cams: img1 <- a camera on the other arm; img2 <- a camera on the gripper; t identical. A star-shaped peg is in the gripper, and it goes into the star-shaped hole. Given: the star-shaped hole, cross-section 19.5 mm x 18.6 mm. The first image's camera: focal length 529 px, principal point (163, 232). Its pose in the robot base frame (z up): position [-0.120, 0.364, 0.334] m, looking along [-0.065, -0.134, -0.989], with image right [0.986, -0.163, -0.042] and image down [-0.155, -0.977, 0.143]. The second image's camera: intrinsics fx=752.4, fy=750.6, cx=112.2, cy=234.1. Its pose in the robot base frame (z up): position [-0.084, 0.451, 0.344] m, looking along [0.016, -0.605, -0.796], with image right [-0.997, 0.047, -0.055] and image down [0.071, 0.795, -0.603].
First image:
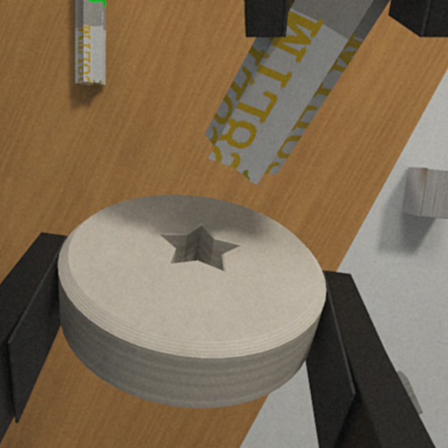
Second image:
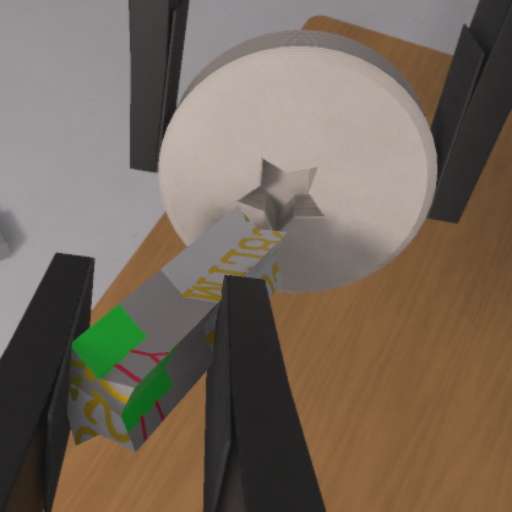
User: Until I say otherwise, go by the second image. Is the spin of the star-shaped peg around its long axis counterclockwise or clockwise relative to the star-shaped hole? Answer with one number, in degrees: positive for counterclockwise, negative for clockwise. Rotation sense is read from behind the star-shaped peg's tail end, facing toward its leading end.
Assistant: -10

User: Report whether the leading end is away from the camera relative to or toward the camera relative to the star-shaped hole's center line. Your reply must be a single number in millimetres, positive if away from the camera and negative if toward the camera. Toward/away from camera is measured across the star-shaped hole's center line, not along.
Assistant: 1.9

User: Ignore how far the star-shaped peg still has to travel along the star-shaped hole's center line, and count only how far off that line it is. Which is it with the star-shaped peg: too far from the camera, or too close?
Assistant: Too far from the camera, 1.9 mm.

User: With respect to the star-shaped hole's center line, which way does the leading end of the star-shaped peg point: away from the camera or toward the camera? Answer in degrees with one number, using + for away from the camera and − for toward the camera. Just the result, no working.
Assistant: 3

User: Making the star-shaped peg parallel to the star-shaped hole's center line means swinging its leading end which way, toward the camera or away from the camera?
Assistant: Toward
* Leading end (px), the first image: (238, 158)
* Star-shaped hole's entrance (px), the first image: (199, 246)
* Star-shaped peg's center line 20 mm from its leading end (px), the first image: (287, 75)
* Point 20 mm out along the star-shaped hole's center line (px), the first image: (210, 168)
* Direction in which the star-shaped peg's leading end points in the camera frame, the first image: [-0.40, 0.74, 0.54]
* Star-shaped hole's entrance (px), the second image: (282, 197)
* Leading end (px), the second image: (248, 249)
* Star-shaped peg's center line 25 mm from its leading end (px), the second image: (193, 303)
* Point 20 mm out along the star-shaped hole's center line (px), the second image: (279, 239)
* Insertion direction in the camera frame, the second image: [0.22, -0.48, 0.85]
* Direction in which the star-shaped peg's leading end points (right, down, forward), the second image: [0.53, -0.37, 0.76]
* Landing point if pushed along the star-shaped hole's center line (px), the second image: (255, 202)
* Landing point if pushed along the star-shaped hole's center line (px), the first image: (224, 243)

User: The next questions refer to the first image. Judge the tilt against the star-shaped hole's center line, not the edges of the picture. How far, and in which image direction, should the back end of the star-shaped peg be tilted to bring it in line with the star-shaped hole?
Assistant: 20° to the left

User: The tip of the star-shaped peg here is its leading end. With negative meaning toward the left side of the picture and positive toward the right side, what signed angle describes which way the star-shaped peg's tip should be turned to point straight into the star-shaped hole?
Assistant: +20°
